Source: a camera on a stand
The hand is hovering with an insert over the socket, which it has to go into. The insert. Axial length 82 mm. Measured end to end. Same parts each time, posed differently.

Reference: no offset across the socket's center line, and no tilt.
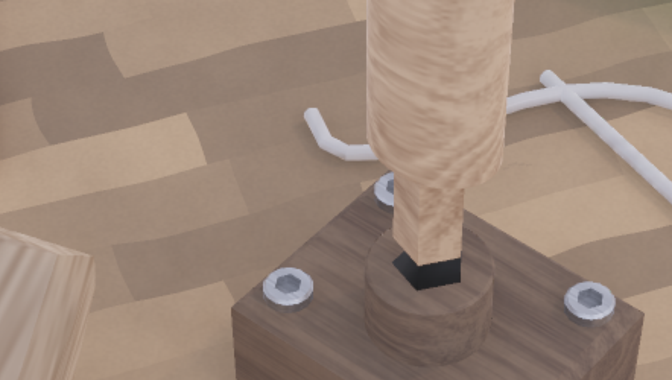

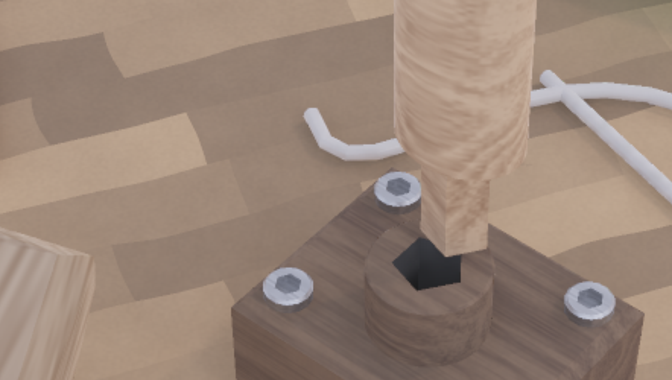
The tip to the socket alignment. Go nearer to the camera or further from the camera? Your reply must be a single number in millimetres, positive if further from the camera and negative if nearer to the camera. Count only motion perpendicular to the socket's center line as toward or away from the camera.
-5.5
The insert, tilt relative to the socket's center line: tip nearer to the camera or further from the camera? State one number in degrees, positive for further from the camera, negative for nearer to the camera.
-1
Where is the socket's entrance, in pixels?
(429, 264)
